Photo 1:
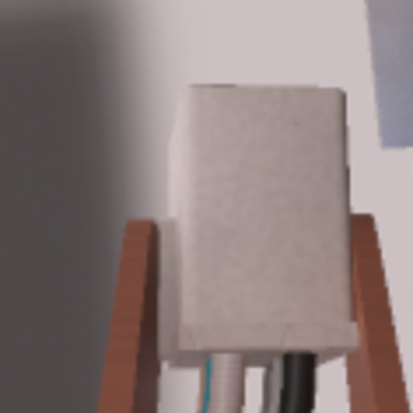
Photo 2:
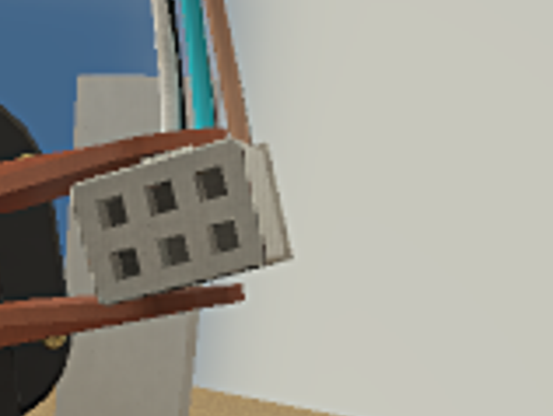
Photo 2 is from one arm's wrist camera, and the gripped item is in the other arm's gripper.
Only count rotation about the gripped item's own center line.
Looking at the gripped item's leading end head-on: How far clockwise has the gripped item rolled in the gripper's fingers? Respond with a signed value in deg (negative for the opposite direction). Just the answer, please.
-7
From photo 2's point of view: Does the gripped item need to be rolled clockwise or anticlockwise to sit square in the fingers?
clockwise
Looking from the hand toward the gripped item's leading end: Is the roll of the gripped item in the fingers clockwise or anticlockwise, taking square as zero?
clockwise
